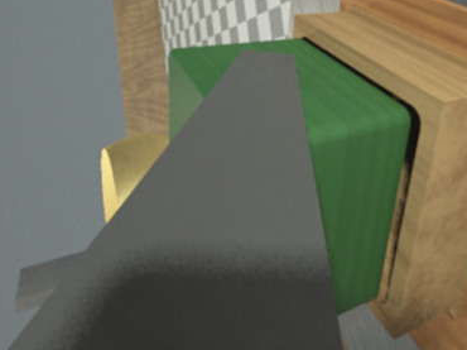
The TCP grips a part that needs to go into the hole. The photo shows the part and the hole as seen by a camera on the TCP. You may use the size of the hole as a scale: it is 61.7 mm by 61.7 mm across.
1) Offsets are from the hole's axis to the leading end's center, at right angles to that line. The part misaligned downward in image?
No
